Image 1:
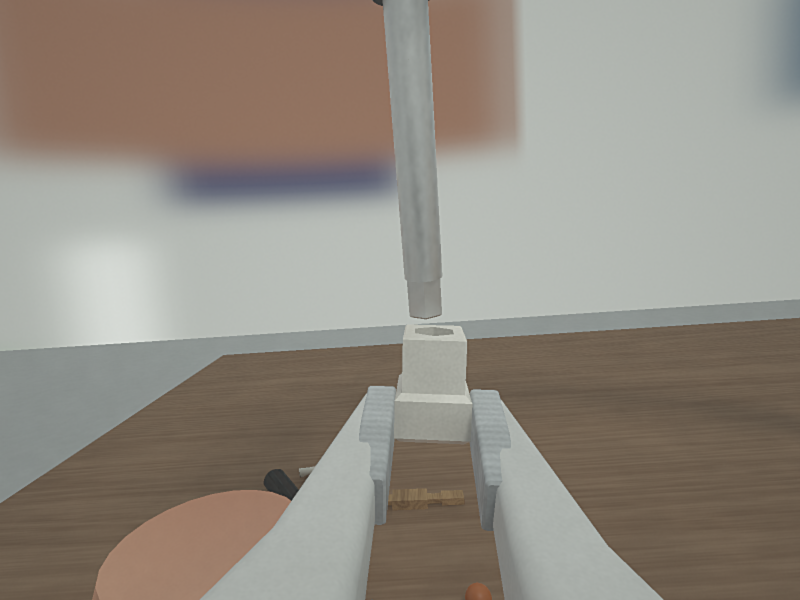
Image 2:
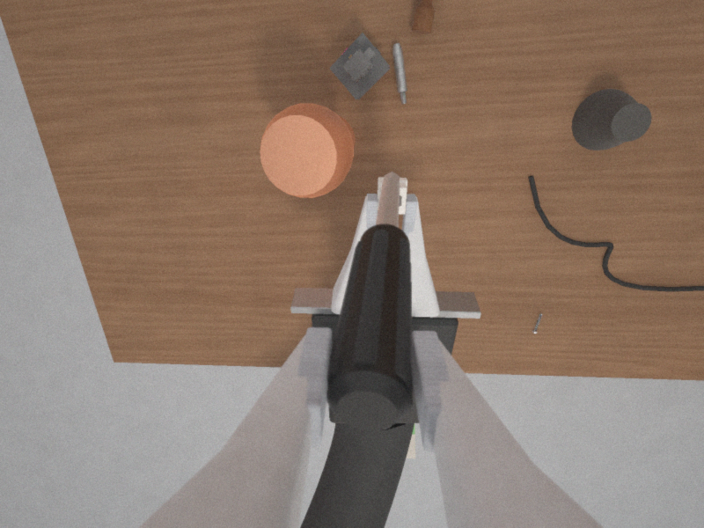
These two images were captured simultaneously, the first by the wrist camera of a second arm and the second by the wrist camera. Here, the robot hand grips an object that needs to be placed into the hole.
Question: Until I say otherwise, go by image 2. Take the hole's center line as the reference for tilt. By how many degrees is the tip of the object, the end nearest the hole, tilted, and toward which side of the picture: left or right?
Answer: 5° to the right
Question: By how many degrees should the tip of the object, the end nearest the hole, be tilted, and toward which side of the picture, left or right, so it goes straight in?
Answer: 5° to the left
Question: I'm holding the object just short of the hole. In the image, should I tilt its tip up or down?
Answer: Down
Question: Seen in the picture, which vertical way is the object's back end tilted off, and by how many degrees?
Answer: Down, 10°
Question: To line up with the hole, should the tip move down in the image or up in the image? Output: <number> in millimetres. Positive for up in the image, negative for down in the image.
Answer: -12.3
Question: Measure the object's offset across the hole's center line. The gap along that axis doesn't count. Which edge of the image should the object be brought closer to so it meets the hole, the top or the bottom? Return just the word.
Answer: bottom
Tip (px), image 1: [425, 314]
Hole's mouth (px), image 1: [434, 331]
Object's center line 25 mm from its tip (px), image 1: [419, 217]
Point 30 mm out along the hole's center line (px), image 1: [437, 200]
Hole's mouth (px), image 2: [393, 201]
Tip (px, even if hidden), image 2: [391, 179]
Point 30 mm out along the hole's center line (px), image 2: [397, 215]
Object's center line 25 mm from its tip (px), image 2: [389, 197]
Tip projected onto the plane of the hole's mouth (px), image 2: [391, 179]
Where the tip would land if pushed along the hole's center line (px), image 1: [425, 321]
